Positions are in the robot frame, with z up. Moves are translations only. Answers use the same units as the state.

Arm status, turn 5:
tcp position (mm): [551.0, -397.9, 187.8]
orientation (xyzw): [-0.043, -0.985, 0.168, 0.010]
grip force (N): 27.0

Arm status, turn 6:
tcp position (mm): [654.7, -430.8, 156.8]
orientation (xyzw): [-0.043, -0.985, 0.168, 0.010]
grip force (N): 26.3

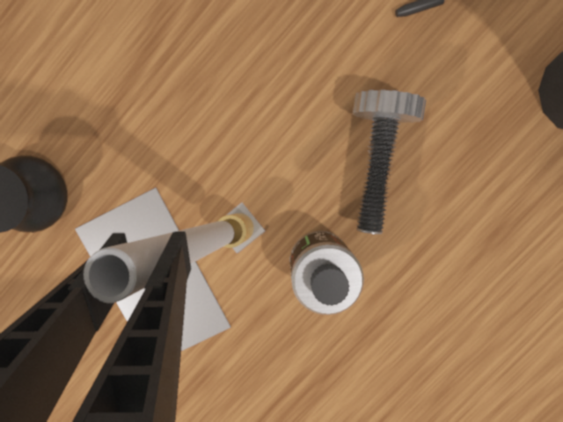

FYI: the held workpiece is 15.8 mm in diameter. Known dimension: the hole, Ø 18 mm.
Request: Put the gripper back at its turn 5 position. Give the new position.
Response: [551.0, -397.9, 187.8]

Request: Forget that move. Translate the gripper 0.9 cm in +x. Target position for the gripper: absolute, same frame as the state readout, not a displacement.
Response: [663.7, -430.8, 156.8]
